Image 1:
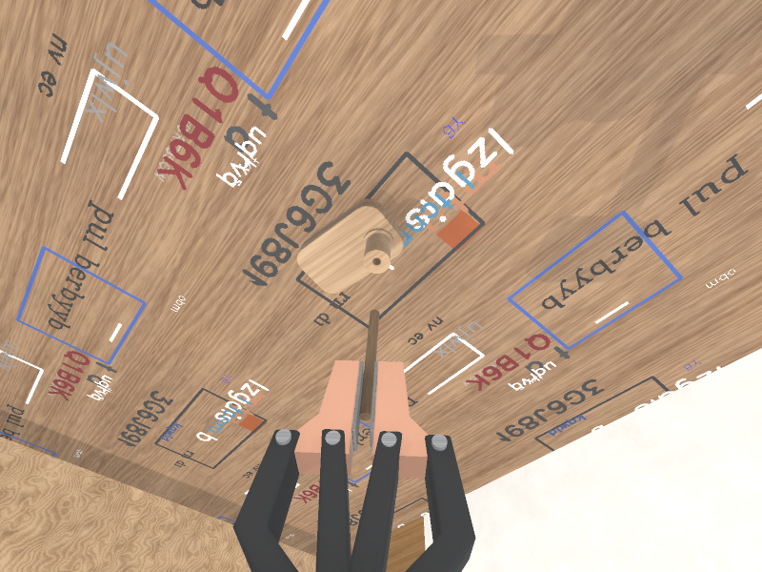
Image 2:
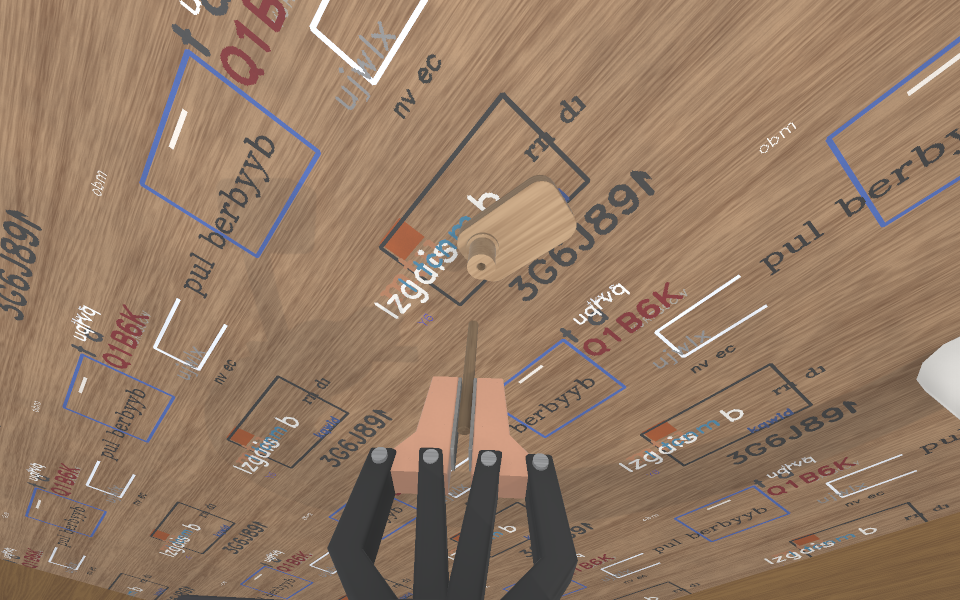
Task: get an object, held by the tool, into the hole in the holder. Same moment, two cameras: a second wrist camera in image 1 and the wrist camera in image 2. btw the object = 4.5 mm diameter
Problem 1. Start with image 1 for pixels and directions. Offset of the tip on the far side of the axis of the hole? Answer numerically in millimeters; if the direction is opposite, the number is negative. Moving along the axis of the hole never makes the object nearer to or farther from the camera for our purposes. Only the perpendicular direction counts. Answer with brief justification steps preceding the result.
Image 1: tip at [374, 313], hole at [376, 262]
Image 2: tip at [473, 324], hole at [481, 267]
Let g be the gap along the axis, d the offset away from image 1's camera, and s the offset to the right in image 1
s ≈ 1.5 mm
In image 1 it looks 24.5 mm out along the axis: 0.5 g + 0.86 d - 0.01 s = 24.5
In image 2 it looks 26.4 mm out along the axis: 0.48 g - 0.87 d - 0.03 s = 26.4
Solving: g = 52.0 mm, d = -1.7 mm
So: -1.7
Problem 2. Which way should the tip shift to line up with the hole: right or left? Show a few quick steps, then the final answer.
Tip at [374, 313], hole at [376, 262]
Gap along the axis ≈ 51.5 mm
Pushed straight in, it lands at [379, 259]
Its miss has a component of 2.5 px right
Scale that way ≈ 1.68 px/mm
Offset = 2.5 / 1.68 = 1.5 mm
So: Left
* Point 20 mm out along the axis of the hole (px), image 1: [374, 280]
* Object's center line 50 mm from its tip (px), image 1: [367, 397]
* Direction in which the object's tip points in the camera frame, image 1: [0.04, -0.56, 0.83]
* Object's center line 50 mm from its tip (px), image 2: [465, 410]
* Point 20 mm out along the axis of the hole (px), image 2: [479, 285]
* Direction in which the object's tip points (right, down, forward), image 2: [0.04, -0.56, 0.83]
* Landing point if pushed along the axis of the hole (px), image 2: [478, 269]
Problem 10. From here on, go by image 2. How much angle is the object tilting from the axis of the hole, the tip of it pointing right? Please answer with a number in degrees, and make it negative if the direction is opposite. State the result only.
0
